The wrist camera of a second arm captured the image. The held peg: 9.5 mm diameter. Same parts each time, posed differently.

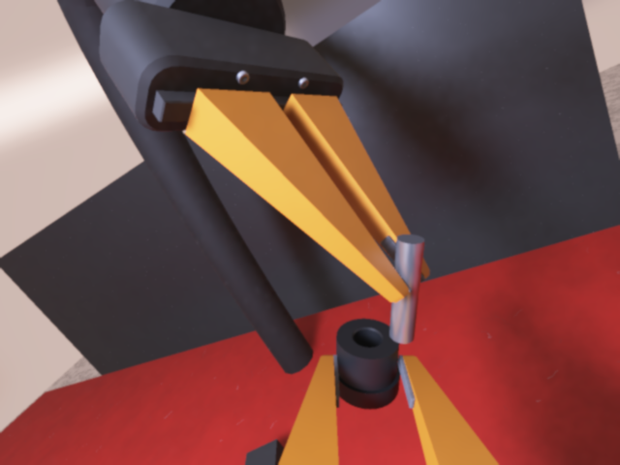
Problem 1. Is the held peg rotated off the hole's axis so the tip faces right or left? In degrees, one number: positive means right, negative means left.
0
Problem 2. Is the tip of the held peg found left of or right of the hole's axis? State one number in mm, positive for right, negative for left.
13.5
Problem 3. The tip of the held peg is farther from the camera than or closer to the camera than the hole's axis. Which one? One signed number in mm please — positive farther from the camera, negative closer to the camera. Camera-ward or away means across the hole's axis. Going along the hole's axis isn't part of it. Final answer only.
-6.8
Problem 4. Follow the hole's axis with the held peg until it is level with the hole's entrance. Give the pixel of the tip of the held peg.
(400, 352)
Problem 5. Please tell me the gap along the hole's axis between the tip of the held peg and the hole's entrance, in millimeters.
8.2

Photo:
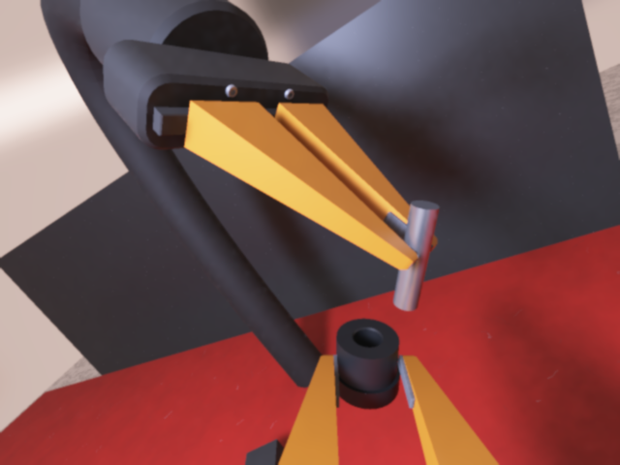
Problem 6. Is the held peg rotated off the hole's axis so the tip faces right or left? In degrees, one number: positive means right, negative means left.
-5
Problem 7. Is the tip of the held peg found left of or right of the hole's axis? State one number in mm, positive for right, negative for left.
14.1
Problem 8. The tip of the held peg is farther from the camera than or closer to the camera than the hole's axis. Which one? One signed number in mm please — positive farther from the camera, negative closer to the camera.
-2.8
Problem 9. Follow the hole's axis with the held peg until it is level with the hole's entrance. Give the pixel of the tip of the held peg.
(401, 346)
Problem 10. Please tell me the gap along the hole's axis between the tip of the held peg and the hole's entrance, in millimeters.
20.5

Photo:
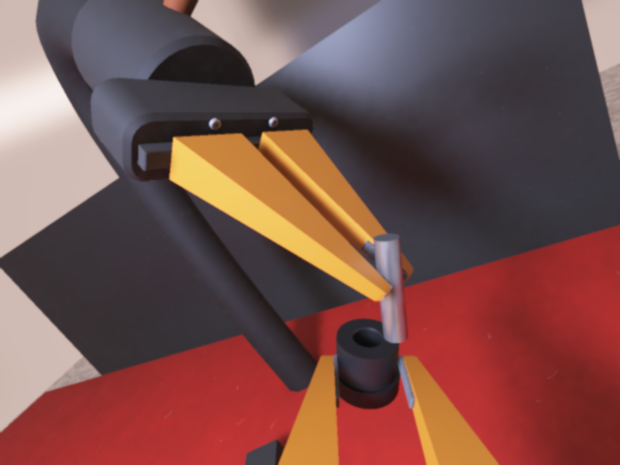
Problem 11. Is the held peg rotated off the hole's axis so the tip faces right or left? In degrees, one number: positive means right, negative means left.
9
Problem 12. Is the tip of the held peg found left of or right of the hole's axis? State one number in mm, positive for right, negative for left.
11.3
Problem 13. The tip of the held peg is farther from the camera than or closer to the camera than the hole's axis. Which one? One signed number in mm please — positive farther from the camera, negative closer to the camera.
-7.0
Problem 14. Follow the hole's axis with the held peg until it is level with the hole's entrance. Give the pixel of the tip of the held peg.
(394, 352)
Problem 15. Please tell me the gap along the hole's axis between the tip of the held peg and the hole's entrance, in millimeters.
7.8

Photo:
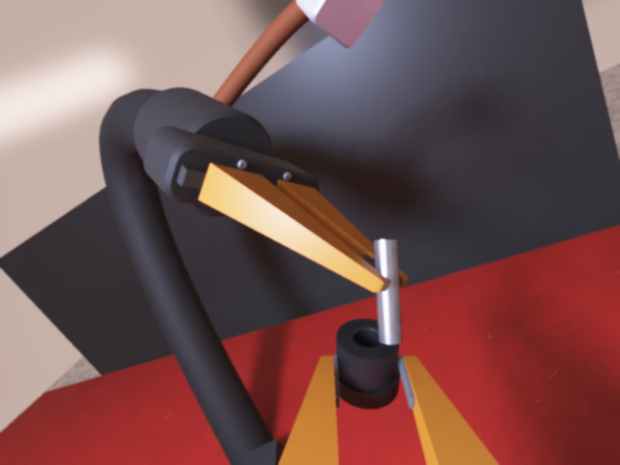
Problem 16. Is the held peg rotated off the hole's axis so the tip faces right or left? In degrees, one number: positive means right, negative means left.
7
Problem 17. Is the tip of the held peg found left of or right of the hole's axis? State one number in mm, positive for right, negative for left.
9.5
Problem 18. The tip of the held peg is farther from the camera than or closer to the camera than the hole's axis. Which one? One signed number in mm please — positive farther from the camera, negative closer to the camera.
-5.8
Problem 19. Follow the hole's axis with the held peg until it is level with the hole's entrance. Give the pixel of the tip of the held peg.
(390, 349)
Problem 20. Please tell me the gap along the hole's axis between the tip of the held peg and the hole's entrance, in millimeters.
3.9
